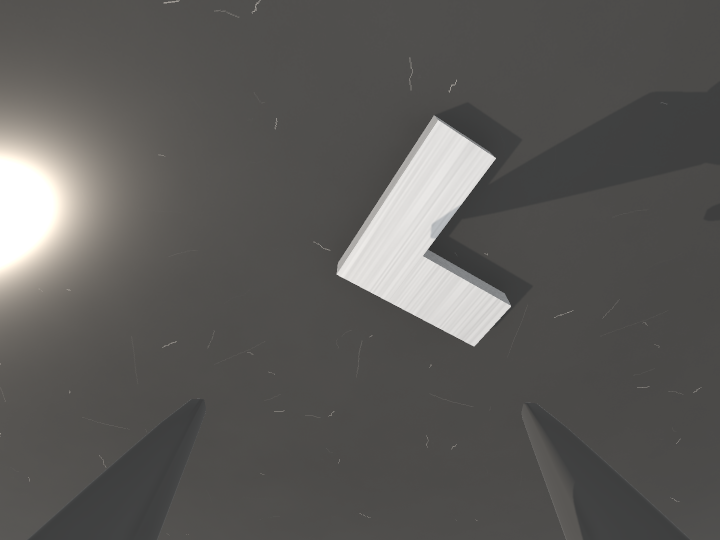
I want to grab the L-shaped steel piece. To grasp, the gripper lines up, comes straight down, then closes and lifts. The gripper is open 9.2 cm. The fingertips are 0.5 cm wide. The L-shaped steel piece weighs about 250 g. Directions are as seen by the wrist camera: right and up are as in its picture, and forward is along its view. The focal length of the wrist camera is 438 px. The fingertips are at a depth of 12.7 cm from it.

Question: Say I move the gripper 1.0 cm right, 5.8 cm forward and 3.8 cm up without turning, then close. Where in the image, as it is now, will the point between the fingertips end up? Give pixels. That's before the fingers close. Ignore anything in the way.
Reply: [385, 273]

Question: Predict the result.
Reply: It's held firmly, and lifts cleanly.

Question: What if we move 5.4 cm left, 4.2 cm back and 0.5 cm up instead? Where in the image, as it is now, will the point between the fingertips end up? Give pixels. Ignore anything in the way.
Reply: [86, 448]

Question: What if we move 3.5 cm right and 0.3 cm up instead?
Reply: [482, 395]
